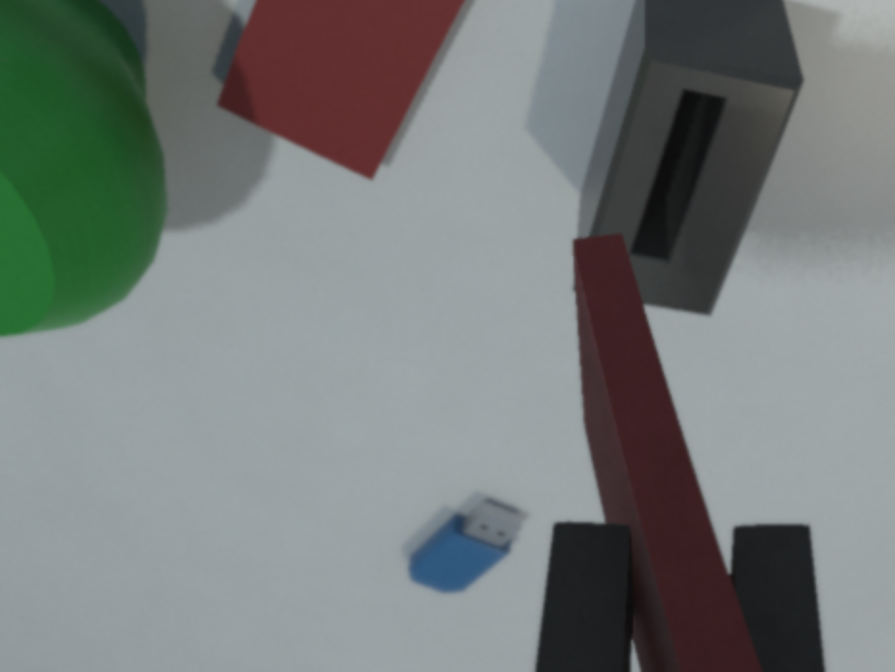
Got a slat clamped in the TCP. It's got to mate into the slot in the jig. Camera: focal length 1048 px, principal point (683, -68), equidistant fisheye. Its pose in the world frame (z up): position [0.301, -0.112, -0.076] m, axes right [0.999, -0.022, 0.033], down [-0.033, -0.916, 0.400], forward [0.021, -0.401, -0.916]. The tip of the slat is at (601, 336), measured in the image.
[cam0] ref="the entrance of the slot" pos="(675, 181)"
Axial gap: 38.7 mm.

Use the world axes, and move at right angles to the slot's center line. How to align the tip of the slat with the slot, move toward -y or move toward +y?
-y
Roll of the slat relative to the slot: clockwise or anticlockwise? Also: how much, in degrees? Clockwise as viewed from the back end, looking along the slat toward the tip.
14° anticlockwise
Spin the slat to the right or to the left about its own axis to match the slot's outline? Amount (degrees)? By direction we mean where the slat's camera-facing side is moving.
14° right
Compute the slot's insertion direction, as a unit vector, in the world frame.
[0.00, 0.00, -1.00]
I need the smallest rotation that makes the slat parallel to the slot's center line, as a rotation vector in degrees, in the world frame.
[3, -11, 0]
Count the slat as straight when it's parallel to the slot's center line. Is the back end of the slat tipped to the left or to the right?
right
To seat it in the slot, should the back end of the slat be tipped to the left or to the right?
left
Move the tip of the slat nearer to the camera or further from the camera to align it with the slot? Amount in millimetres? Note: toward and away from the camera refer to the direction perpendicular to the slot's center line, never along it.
3 mm further
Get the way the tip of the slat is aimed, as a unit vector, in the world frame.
[-0.19, -0.05, -0.98]
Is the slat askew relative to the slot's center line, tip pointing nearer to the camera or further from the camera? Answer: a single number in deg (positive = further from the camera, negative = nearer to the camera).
3
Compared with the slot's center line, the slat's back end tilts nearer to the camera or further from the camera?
Nearer
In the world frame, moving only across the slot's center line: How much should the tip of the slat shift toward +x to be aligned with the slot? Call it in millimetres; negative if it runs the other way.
11
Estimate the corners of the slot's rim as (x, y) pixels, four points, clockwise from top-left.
(683, 90), (725, 99), (668, 261), (630, 254)
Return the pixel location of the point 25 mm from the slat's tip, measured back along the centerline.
(636, 473)
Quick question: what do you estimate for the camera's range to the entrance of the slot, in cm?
17.5 cm
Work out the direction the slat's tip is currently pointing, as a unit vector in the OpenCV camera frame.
[-0.22, -0.34, 0.91]
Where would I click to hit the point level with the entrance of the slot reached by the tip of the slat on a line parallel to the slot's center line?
(608, 168)
